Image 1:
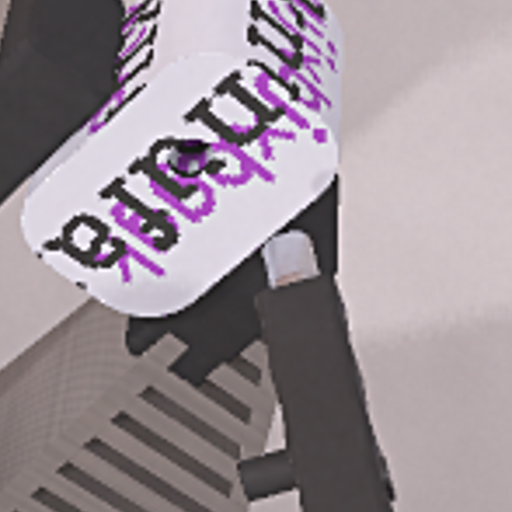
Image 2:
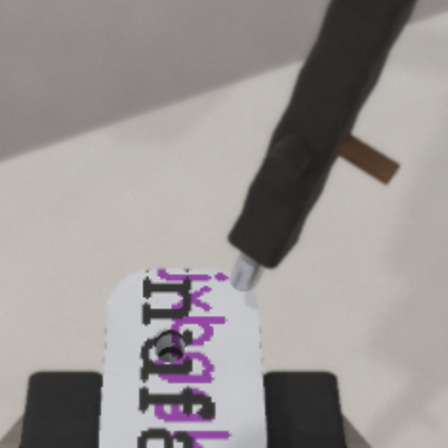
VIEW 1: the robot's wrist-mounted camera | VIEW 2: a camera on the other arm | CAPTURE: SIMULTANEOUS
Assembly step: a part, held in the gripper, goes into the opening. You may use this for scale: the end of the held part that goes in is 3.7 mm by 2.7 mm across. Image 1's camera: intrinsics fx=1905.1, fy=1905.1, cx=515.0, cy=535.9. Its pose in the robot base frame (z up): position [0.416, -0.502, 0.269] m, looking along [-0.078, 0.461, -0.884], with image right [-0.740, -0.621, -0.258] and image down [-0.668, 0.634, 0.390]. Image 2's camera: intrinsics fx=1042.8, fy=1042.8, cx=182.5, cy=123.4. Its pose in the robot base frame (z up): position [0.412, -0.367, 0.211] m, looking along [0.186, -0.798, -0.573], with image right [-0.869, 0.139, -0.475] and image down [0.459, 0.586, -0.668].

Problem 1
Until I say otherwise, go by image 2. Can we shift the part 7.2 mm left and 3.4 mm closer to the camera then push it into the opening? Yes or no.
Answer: No. Tilt the part's rear end 15° left and 2° closer to the camera, pivoting on its leading end. Twist it 33° counterclockwise, as seen from its rear end. Then make that move, and push it straight in.
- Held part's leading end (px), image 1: [286, 245]
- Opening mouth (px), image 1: [191, 160]
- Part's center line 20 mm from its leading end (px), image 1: [335, 455]
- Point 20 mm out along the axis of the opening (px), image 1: [169, 331]
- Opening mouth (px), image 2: [170, 344]
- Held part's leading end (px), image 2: [244, 279]
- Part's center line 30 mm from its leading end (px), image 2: [354, 44]
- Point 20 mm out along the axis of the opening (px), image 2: [168, 211]
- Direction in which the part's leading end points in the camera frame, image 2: [-0.26, 0.72, 0.64]
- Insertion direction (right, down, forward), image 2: [0.00, 0.73, 0.68]
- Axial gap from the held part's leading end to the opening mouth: 6.6 mm
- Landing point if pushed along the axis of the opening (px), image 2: [241, 319]
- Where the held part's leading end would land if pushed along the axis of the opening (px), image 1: [290, 192]
